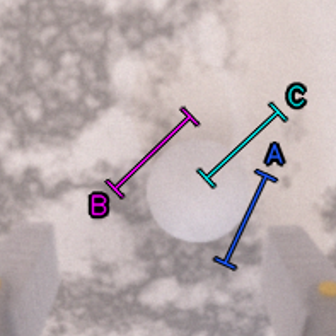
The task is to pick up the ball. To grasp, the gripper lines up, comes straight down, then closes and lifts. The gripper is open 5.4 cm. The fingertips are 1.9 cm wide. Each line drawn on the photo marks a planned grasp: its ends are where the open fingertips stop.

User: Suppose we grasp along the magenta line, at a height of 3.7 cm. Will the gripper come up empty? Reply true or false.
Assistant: true
